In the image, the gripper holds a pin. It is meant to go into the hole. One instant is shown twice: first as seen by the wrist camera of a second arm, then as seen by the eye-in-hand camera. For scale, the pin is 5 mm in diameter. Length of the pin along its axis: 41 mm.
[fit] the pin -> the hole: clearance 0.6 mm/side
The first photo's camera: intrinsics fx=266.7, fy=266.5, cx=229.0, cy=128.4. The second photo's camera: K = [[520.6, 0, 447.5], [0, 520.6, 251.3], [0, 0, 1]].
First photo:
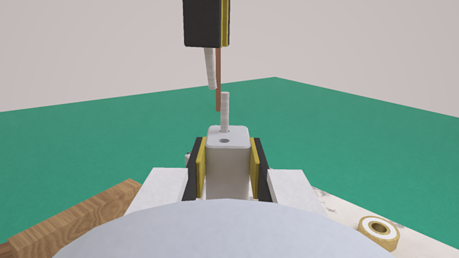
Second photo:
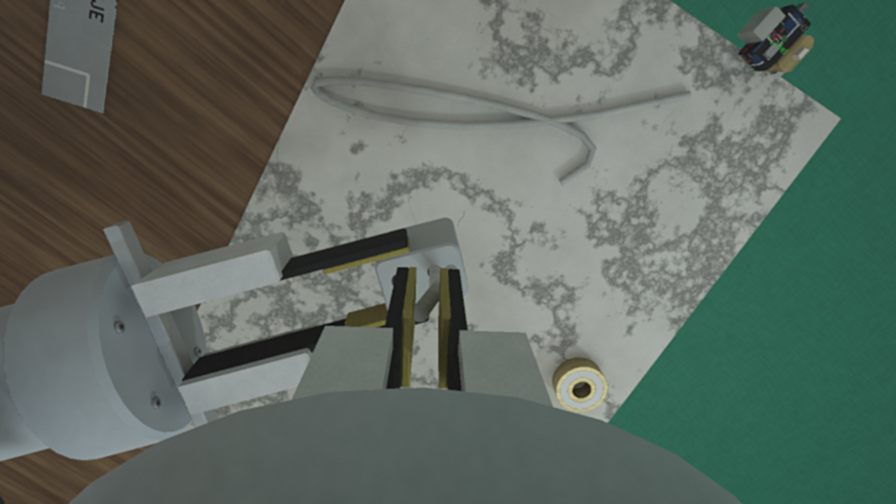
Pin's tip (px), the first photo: (212, 87)
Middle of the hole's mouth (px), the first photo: (224, 140)
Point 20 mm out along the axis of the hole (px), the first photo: (224, 106)
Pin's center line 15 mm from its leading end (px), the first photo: (210, 64)
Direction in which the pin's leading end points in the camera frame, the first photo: [0.07, 0.82, 0.57]
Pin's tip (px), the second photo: (451, 271)
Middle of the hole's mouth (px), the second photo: (398, 281)
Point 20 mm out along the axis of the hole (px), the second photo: (396, 299)
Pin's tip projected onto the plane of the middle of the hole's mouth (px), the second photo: (448, 250)
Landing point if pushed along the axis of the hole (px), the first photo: (213, 126)
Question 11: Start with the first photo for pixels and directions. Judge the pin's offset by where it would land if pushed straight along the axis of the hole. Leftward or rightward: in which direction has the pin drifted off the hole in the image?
Leftward
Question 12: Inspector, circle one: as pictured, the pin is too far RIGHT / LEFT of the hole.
Left
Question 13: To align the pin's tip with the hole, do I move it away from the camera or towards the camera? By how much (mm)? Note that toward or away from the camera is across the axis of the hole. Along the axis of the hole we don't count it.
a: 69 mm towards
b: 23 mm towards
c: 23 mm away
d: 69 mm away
b
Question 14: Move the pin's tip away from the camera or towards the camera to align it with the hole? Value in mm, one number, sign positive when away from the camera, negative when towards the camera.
-23
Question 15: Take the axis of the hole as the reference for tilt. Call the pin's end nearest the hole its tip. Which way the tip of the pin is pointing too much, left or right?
It points too much to the right.
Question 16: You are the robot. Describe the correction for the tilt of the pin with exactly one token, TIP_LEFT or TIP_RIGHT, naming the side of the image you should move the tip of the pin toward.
TIP_LEFT
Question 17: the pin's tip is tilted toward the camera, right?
no
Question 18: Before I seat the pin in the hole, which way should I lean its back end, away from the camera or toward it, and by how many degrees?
Away from the camera, by 14 degrees.
